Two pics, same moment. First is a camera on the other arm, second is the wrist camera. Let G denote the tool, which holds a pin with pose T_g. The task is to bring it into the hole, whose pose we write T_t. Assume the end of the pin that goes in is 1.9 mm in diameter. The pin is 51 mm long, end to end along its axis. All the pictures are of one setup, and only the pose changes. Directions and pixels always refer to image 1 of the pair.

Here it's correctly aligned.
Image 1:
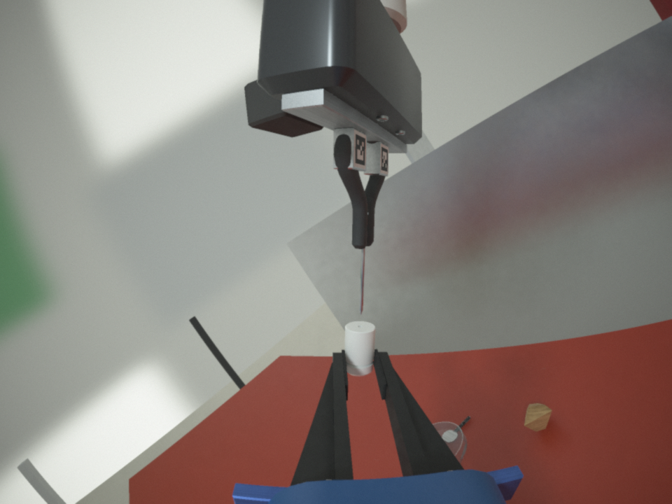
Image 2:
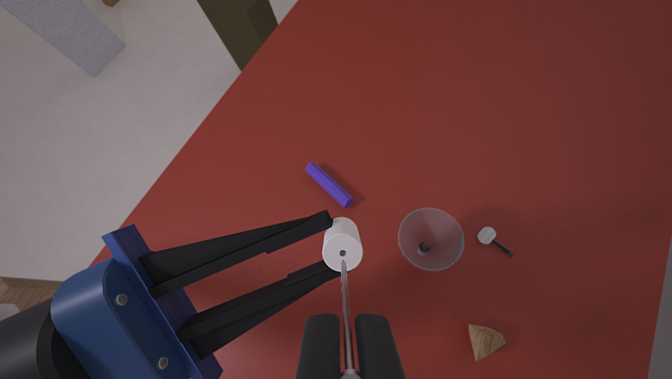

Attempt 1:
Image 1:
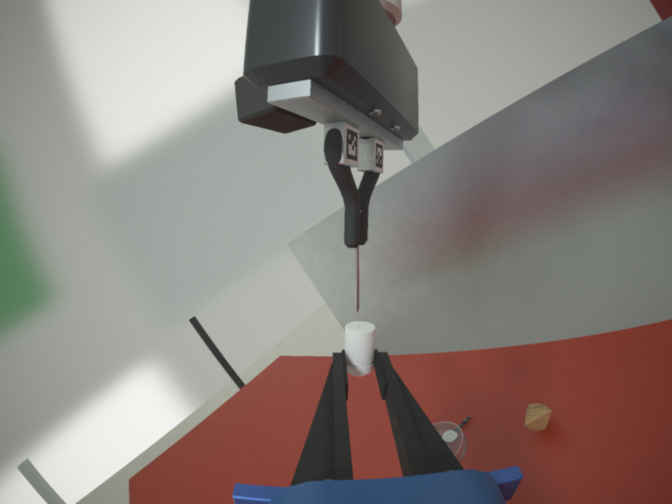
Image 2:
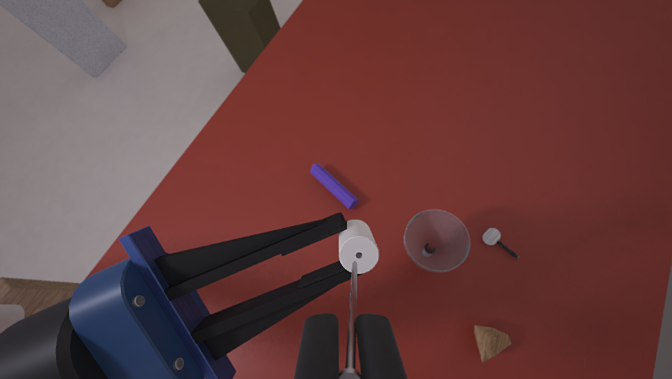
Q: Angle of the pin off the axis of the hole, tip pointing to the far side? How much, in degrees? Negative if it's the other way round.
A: 4.6

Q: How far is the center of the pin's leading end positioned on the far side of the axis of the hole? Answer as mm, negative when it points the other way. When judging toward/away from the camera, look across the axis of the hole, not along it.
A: -2

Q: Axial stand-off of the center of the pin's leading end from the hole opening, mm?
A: 8 mm

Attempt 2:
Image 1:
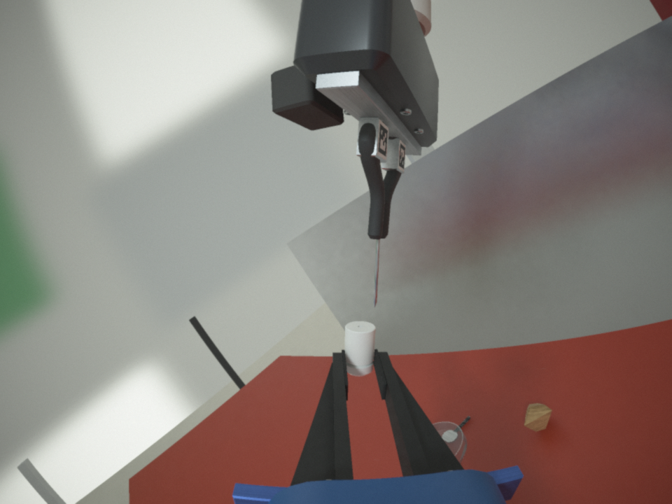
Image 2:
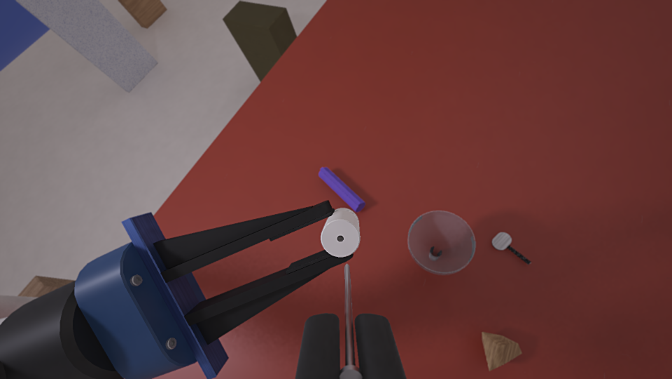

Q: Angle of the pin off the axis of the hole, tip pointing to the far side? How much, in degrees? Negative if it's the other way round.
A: -2.1

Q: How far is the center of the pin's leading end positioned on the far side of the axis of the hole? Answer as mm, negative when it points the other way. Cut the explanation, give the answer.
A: 1

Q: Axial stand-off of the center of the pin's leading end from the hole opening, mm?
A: 10 mm

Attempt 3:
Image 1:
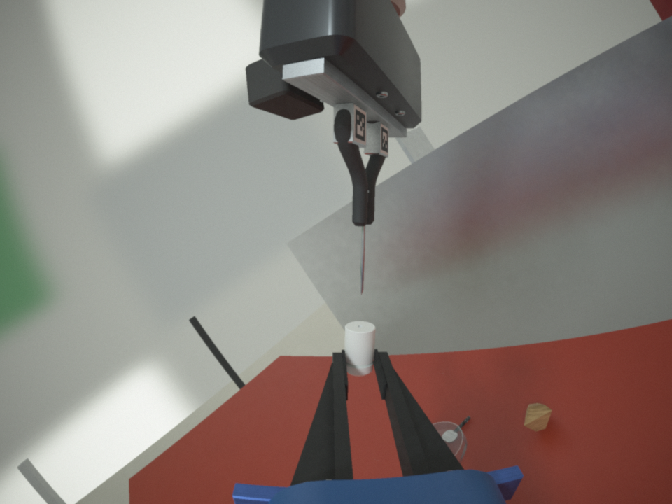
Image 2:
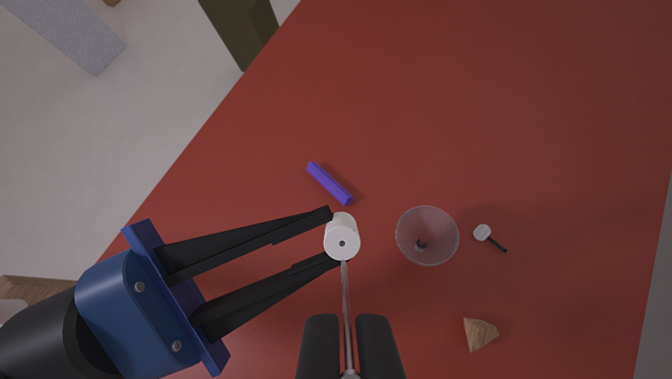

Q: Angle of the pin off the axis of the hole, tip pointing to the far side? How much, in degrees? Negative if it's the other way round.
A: 0.2

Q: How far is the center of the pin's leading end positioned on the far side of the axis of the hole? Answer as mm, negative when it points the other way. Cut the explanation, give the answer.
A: 0

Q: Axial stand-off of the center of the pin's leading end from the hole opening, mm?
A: 17 mm

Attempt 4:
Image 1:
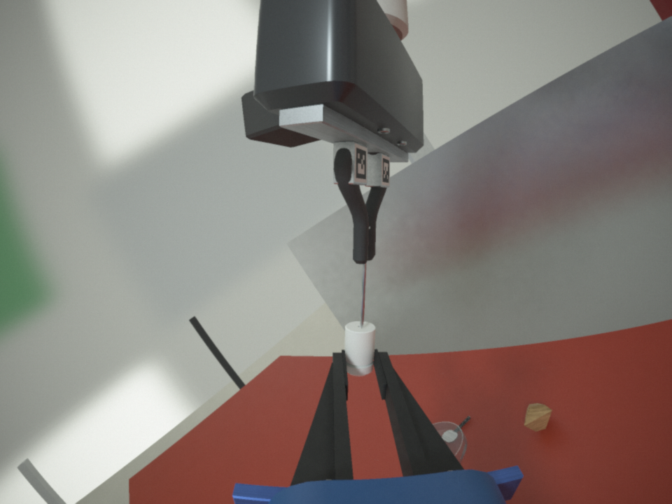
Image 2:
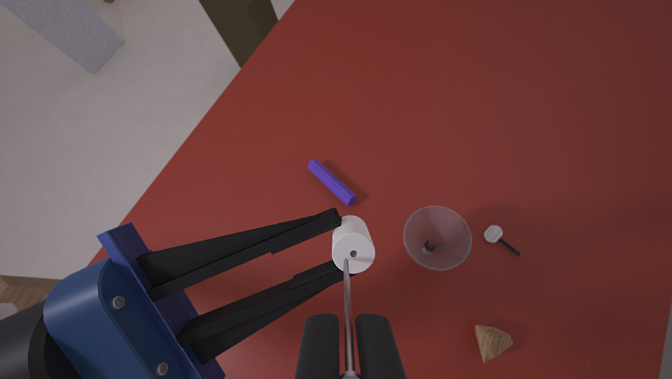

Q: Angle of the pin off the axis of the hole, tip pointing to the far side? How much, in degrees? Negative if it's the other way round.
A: 1.2

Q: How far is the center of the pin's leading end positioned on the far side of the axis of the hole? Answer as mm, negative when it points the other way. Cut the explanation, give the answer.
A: -3

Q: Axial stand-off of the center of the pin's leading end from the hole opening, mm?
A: 0 mm

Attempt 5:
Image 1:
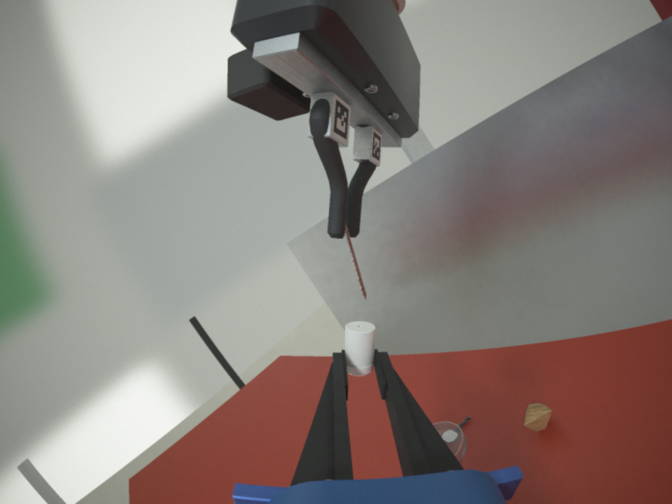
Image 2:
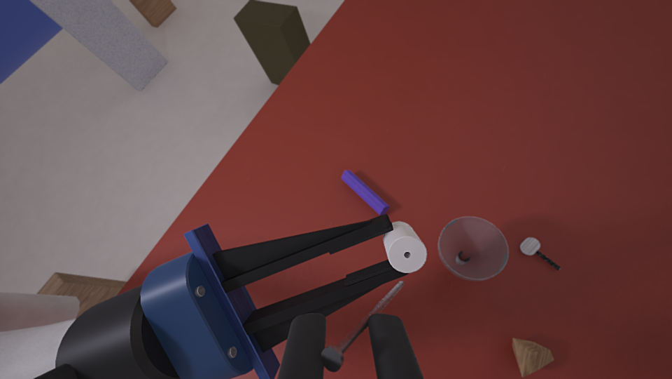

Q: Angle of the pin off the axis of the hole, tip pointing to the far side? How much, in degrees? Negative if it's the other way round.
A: 20.2

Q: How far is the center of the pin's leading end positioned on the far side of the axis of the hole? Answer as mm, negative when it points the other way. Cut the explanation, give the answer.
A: -5

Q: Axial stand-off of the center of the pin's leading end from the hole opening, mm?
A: 16 mm
